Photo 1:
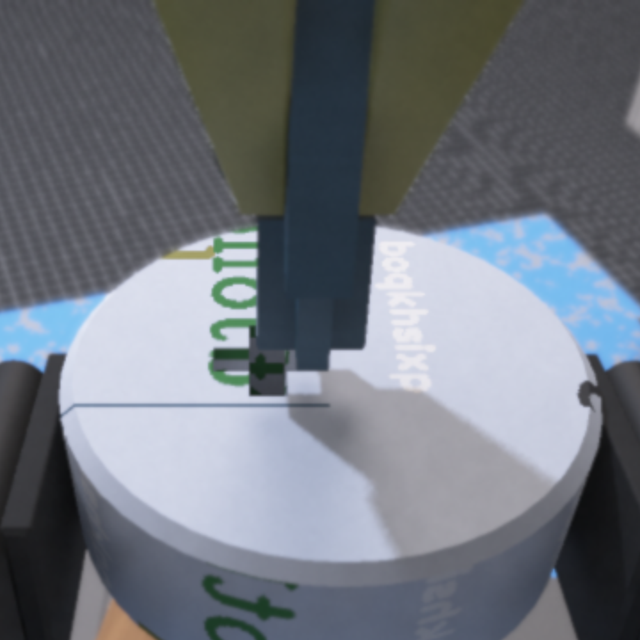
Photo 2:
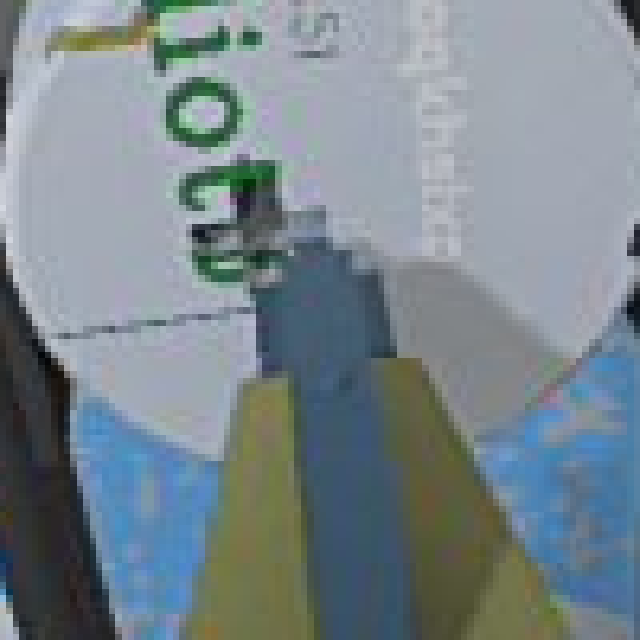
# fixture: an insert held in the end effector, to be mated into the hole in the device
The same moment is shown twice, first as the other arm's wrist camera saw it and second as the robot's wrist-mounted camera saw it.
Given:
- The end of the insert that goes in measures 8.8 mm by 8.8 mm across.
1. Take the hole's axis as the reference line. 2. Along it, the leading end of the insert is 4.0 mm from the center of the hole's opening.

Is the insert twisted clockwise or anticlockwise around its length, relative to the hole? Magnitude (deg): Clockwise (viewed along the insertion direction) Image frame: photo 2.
0 degrees
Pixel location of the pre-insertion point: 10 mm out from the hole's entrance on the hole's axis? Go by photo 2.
(269, 318)
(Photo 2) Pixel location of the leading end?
(318, 293)
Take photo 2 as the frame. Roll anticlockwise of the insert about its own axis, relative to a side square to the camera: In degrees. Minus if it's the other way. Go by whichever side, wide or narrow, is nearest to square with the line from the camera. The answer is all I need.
0
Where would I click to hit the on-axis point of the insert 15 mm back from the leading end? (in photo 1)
(318, 165)
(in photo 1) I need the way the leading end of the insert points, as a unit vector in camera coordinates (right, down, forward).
[0.00, 0.75, 0.67]
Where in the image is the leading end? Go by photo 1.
(310, 341)
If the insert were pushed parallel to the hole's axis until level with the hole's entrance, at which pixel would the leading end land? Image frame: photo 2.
(314, 261)
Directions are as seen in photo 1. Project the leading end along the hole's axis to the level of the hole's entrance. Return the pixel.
(307, 379)
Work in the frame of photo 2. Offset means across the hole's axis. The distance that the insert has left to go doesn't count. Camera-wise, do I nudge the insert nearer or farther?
nearer
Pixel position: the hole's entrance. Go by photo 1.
(267, 359)
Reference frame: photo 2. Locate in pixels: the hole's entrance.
(261, 236)
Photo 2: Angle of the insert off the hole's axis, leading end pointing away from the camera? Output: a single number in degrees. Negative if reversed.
5
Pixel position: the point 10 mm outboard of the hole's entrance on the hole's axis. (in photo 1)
(269, 261)
